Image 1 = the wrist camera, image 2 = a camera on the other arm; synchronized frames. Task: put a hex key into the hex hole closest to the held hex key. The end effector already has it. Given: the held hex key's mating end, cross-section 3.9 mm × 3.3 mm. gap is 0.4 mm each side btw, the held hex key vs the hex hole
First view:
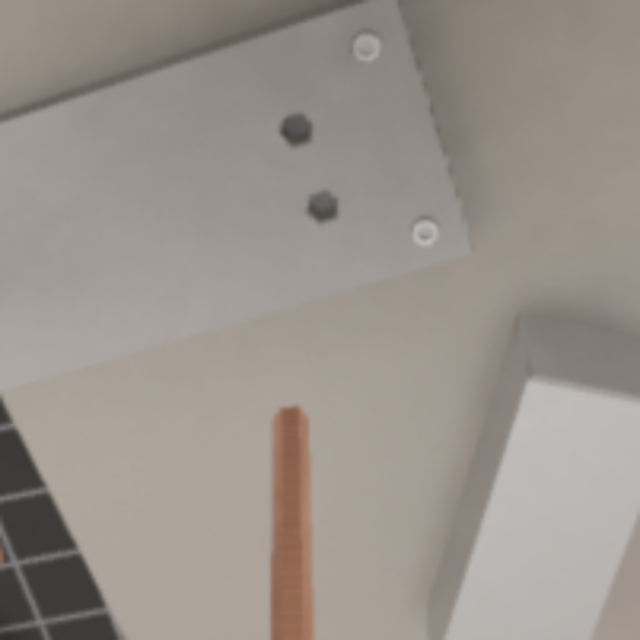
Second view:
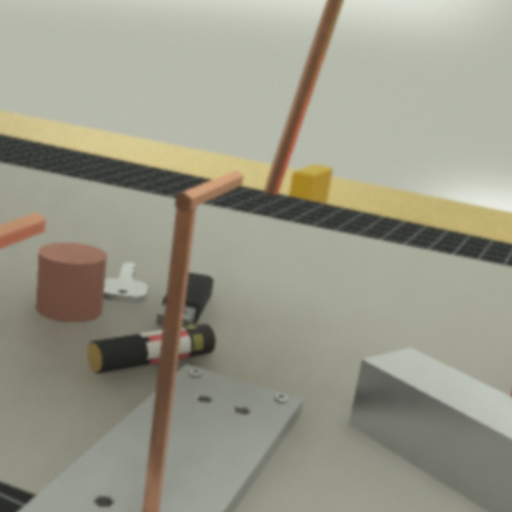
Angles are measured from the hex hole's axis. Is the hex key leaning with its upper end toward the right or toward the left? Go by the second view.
Its upper end is leaning toward the right.
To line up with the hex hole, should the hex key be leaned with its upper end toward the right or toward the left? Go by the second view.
Its upper end should be leaned toward the left.
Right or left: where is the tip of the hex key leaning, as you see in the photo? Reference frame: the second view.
left
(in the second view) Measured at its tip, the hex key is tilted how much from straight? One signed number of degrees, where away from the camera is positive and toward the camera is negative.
+2°
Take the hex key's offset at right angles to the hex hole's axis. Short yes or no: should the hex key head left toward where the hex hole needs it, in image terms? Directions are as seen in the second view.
No
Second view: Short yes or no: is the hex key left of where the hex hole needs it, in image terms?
Yes
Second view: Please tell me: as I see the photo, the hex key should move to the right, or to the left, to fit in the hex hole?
To the right
